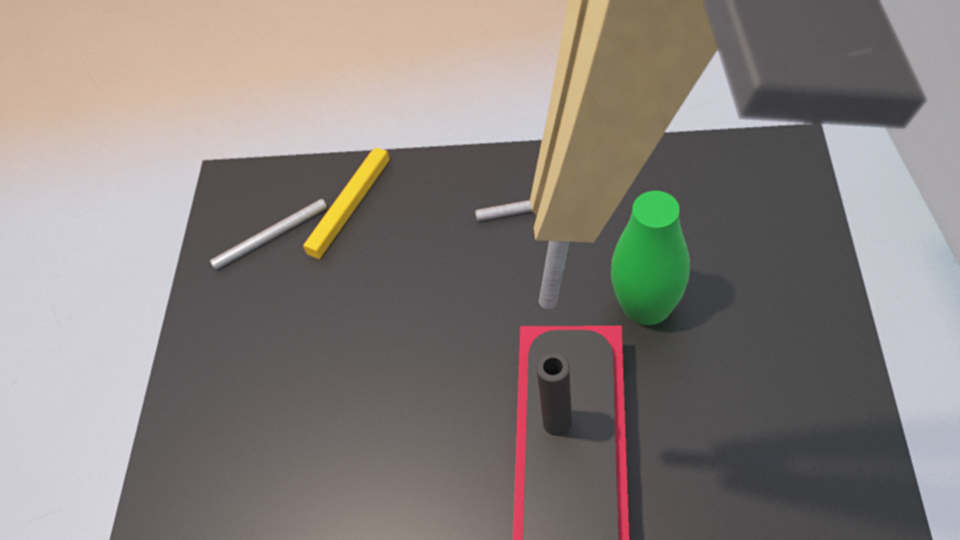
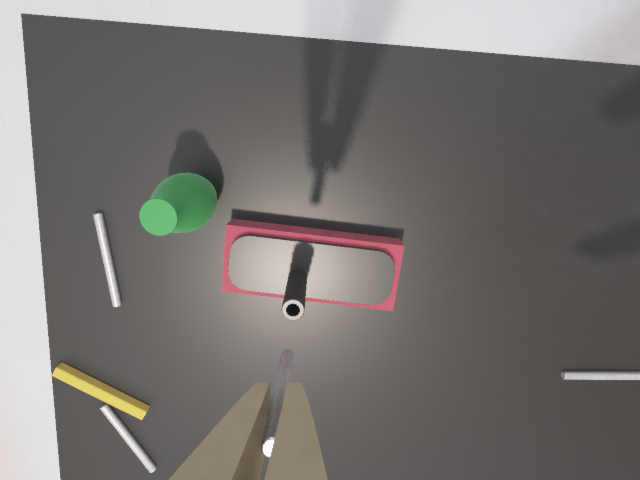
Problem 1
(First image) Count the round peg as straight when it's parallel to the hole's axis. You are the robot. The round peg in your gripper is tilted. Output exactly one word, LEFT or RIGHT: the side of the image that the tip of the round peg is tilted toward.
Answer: LEFT

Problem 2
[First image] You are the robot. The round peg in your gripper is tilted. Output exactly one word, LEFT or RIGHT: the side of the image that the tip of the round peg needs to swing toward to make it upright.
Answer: RIGHT

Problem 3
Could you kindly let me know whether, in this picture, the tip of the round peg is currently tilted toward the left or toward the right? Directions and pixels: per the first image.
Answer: The tip is tilted toward the left.
